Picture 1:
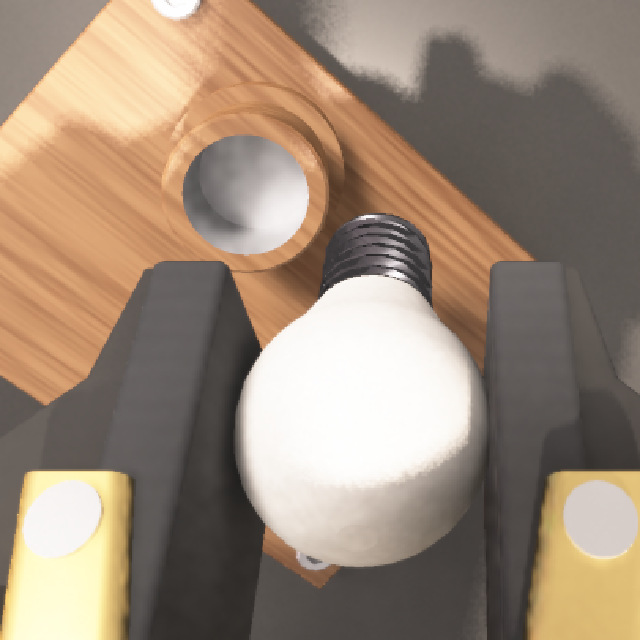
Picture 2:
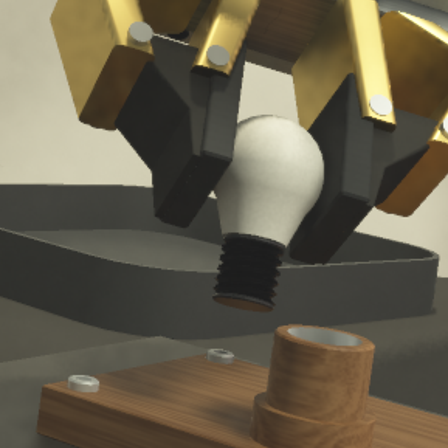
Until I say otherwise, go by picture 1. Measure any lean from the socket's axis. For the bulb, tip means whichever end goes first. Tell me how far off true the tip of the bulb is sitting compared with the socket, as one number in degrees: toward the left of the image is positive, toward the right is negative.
-7°

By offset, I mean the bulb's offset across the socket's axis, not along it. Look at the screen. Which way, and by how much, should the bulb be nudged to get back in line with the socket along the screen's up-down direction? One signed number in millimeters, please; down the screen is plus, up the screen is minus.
-6.7 mm

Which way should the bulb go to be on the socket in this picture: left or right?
left

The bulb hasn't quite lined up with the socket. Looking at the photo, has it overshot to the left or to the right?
It has overshot to the right.

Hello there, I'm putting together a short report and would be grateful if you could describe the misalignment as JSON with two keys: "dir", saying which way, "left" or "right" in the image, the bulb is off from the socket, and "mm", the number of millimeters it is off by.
{"dir": "right", "mm": 14.3}

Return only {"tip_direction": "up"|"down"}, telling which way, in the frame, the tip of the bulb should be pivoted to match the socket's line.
{"tip_direction": "down"}

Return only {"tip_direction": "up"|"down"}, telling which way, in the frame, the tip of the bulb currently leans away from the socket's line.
{"tip_direction": "up"}
